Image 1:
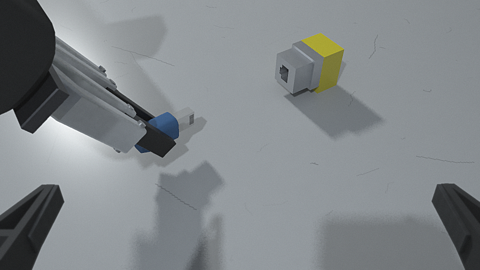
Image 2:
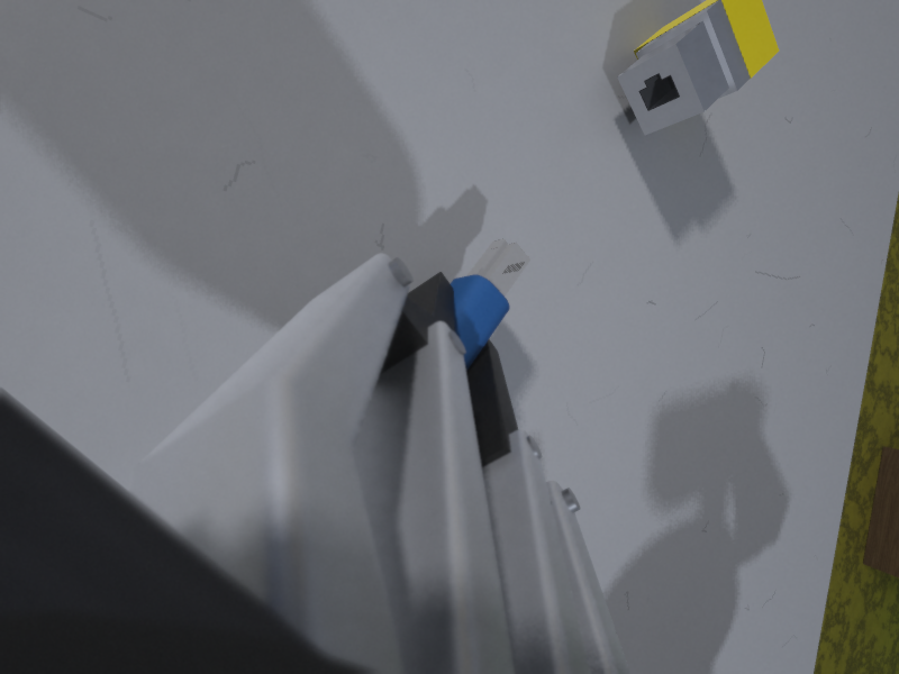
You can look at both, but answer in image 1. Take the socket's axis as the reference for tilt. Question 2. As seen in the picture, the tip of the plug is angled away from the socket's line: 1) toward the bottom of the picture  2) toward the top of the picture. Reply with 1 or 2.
2

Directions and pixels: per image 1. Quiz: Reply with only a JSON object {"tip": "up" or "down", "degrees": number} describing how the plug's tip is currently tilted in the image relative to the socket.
{"tip": "up", "degrees": 3}

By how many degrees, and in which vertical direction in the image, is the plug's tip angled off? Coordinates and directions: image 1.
3° up

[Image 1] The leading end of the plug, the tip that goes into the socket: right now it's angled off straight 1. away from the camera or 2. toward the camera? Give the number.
1

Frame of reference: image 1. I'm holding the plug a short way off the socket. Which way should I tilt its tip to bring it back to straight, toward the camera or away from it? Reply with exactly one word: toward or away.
toward

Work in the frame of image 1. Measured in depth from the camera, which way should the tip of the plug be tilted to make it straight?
Toward the camera

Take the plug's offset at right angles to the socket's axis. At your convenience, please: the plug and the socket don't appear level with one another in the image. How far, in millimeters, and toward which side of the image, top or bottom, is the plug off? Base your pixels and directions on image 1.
Toward the bottom, 2.1 mm

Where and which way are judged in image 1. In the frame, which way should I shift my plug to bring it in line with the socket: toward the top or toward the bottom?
top

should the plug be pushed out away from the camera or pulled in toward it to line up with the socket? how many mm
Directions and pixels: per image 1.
pushed out away from the camera, 5.3 mm

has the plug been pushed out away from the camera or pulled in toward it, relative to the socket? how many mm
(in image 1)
pulled in toward the camera, 5.3 mm
